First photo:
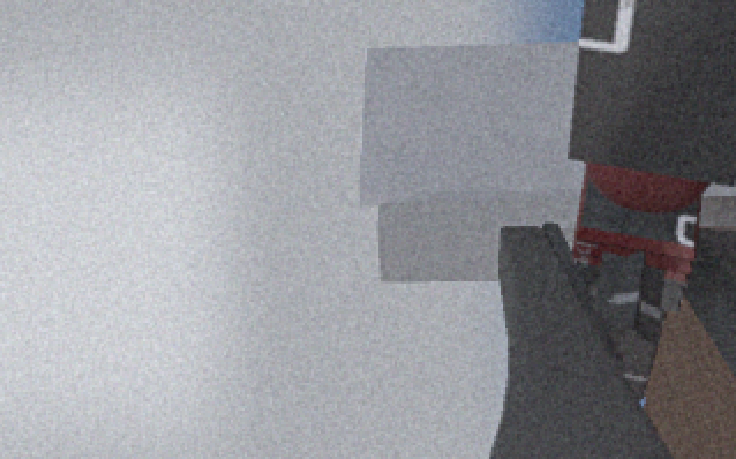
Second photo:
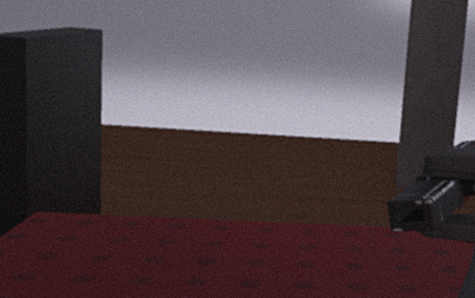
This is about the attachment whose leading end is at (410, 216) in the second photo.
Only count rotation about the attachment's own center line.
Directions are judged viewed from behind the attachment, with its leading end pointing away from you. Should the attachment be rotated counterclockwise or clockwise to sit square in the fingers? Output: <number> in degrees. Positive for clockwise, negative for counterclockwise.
-14.3

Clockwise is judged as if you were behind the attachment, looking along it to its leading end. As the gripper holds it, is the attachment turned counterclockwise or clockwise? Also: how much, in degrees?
Clockwise, 14.3 deg
